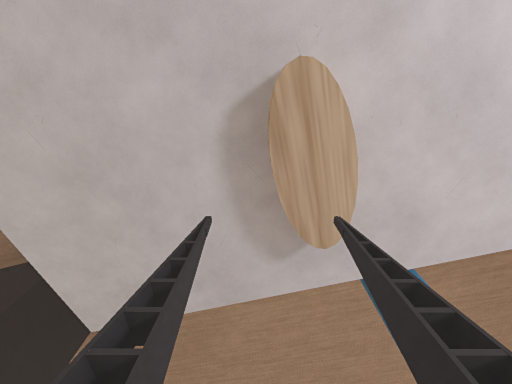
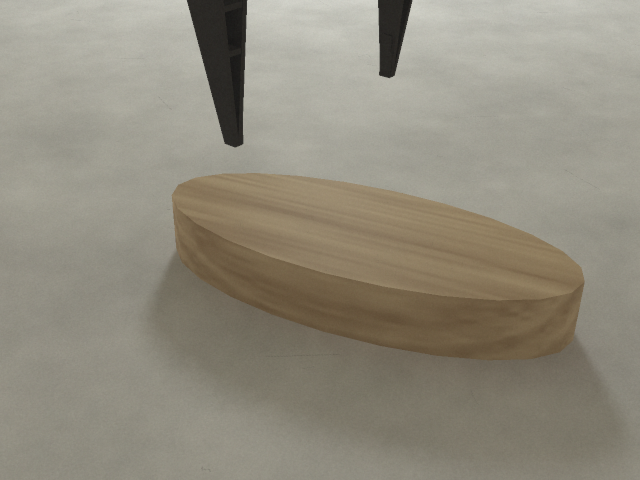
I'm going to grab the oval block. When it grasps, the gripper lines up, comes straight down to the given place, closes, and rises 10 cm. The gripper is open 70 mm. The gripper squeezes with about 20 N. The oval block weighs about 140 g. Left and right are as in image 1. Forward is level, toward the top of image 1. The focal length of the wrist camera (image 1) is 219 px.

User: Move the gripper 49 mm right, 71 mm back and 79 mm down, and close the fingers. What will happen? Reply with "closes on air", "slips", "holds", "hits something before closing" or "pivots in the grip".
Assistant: slips

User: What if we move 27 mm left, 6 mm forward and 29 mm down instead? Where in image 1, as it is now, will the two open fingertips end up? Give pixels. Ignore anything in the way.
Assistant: [178, 189] and [280, 189]

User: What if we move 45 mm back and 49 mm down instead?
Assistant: [226, 234] and [307, 234]
